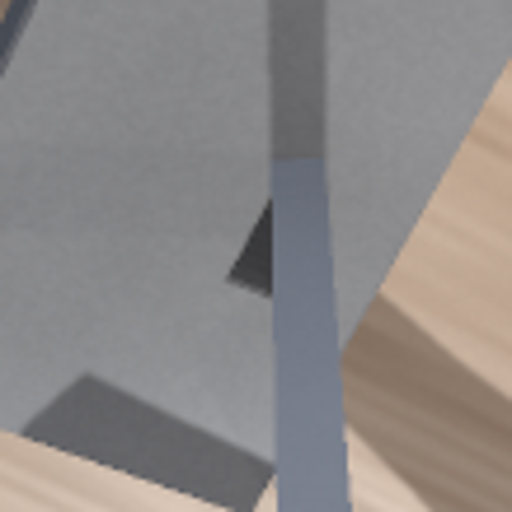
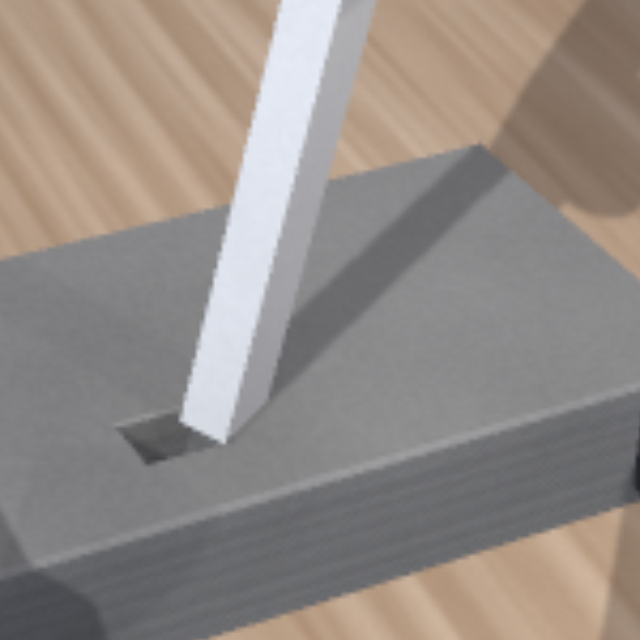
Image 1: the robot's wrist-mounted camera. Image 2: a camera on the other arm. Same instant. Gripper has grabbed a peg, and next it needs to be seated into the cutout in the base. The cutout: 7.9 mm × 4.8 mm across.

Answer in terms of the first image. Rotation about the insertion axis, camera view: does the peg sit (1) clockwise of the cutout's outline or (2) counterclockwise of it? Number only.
2
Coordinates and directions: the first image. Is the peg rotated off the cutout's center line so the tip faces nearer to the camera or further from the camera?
Further
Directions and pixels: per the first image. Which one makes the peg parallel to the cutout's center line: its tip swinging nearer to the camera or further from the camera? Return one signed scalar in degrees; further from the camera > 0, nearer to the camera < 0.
-2
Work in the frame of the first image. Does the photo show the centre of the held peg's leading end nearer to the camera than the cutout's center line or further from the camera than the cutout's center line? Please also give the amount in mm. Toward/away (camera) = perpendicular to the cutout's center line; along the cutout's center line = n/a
4.6 mm nearer
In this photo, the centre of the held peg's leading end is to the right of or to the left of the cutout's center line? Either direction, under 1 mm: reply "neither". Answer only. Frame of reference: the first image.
Right
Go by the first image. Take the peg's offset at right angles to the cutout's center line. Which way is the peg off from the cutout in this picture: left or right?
right
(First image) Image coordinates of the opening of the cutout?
[276, 250]
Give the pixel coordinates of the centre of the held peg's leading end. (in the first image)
[299, 200]
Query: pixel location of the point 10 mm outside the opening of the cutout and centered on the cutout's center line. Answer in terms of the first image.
[279, 318]
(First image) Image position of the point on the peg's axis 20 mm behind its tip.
[305, 331]
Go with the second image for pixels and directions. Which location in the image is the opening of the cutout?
[173, 431]
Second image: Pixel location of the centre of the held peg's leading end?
[223, 411]
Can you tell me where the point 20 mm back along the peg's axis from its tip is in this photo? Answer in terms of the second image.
[274, 213]
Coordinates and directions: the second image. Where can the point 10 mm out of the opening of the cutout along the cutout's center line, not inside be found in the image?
[196, 339]
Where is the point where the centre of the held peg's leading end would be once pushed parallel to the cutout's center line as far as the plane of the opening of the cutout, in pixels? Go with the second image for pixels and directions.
[222, 414]
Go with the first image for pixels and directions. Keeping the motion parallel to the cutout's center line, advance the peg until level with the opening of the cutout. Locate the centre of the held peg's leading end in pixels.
[299, 198]
